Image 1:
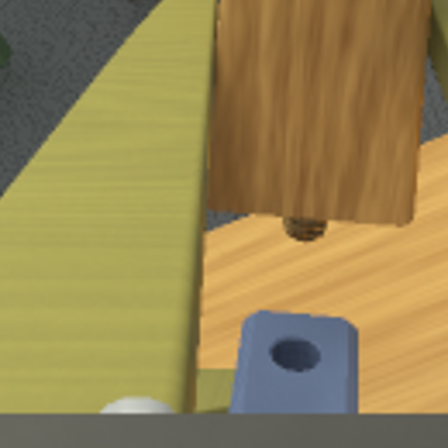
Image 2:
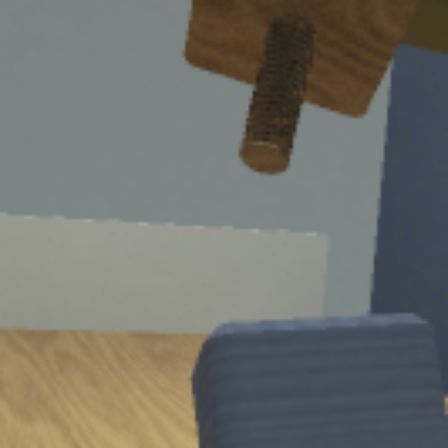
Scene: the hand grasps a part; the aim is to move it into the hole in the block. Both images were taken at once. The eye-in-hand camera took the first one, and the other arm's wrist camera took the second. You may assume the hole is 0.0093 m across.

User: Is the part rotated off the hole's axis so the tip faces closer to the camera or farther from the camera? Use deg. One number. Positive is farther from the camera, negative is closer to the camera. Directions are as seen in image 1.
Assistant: 19
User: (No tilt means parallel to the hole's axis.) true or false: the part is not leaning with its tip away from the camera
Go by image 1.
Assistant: false
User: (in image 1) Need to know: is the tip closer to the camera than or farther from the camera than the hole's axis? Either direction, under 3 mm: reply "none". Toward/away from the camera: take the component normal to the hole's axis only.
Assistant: none
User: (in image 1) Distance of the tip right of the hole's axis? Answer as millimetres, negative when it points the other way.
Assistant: -0.5
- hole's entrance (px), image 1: (296, 352)
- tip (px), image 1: (305, 225)
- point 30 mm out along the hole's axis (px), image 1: (308, 218)
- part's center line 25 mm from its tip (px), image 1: (313, 129)
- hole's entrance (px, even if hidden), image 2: (287, 340)
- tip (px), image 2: (263, 160)
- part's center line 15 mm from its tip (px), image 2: (283, 74)
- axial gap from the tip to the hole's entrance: 28.7 mm
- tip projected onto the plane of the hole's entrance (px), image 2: (288, 339)
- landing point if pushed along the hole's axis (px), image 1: (293, 352)
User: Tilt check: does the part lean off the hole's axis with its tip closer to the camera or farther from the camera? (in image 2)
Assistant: closer
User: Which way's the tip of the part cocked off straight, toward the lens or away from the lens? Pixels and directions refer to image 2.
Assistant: Toward
